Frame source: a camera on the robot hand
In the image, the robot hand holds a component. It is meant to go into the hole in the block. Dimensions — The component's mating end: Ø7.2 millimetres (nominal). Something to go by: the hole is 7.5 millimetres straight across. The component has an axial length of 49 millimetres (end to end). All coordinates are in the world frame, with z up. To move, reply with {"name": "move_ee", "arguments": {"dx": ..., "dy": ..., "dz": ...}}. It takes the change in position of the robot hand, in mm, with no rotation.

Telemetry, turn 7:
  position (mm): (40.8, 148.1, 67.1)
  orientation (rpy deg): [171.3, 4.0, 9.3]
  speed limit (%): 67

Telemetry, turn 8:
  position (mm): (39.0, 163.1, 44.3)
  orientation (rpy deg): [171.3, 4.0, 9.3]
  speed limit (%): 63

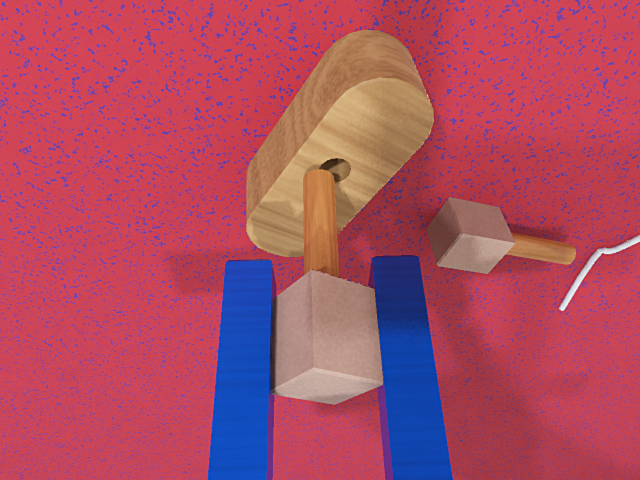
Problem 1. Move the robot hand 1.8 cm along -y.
{"name": "move_ee", "arguments": {"dx": 0.0, "dy": -18.0, "dz": 0.0}}
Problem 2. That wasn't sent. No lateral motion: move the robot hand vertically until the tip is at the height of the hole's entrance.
{"name": "move_ee", "arguments": {"dx": 0.0, "dy": 0.0, "dz": -2.2}}
